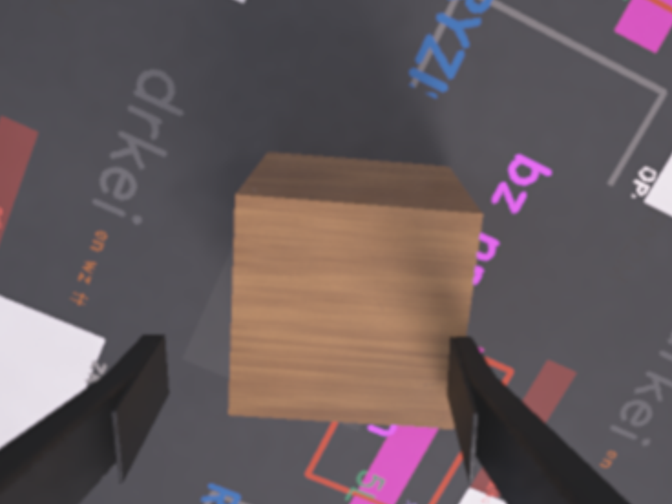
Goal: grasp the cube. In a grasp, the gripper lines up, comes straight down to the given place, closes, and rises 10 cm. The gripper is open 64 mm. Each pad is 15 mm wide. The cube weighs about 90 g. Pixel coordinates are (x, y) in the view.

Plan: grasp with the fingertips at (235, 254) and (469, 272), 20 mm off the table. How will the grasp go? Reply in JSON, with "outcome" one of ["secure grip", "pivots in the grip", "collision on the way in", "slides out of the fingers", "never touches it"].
{"outcome": "secure grip"}
